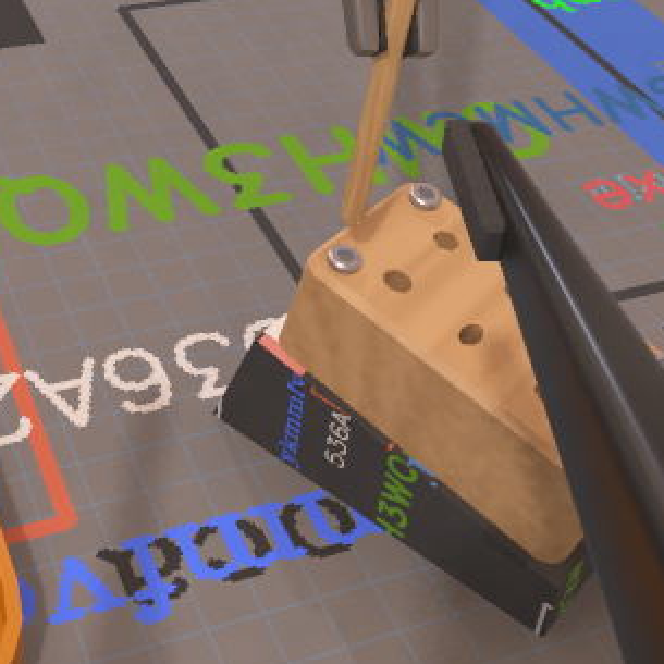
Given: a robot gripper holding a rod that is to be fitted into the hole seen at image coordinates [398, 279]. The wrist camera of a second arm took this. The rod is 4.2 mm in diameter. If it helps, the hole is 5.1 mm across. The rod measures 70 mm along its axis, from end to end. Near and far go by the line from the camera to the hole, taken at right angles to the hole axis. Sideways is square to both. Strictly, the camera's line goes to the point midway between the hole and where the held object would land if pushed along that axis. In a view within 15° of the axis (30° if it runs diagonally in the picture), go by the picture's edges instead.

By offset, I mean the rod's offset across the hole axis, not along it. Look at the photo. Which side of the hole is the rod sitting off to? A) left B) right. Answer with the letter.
A

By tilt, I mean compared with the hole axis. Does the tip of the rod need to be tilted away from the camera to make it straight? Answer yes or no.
yes

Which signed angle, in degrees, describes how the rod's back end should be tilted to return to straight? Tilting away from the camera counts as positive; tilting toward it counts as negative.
-6°

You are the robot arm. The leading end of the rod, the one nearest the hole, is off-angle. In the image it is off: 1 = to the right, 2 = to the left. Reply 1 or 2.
1

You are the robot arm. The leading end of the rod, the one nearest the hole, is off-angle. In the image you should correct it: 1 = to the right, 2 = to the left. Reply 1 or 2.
2
